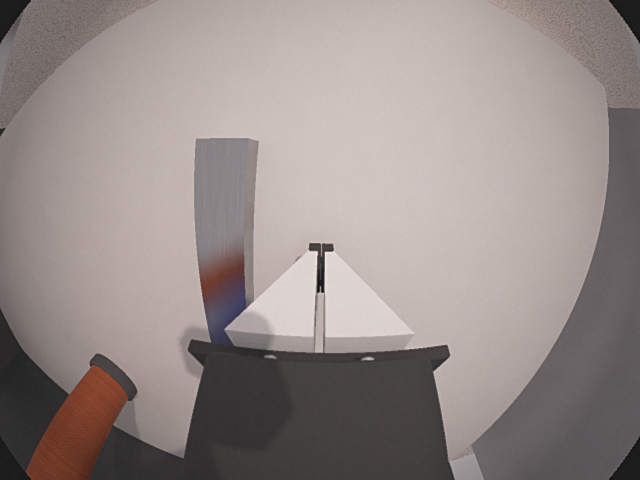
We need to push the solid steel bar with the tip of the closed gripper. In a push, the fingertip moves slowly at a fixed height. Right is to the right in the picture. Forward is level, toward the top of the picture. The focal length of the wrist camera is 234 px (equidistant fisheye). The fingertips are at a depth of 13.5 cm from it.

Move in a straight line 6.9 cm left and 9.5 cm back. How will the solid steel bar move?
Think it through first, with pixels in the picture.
The push goes from [321, 255] to [236, 359].
In the picture, it goes mostly down.
The center of mass is at [226, 261].
The push's line passes right of the center of mass.
Pushing down, right of the center of mass, turns it clockwise.
Answer: It slides, and turns clockwise by about 10° (seen from above).

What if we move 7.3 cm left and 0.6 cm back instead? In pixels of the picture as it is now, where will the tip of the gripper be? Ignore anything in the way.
[207, 262]

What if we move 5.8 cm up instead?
[319, 318]
